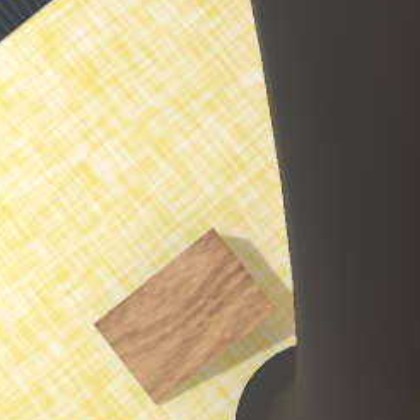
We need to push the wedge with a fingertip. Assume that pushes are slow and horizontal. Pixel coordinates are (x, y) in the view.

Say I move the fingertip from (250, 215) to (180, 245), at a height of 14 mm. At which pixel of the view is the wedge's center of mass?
(199, 305)

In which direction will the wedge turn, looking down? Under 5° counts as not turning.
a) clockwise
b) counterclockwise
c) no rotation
b
